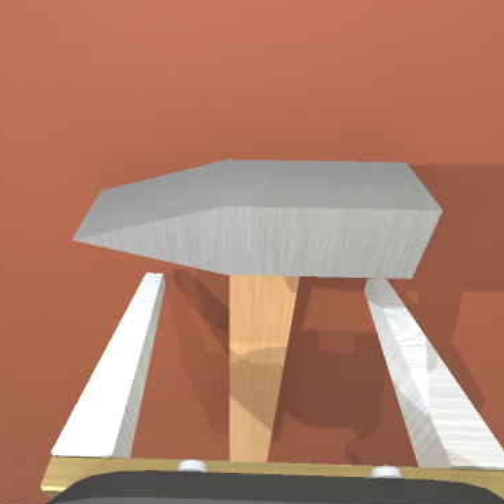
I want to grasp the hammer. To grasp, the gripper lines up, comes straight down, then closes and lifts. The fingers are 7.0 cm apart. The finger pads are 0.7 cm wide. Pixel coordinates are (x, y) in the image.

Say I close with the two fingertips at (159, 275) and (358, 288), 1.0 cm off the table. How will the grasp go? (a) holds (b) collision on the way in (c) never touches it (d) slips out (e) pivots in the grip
a
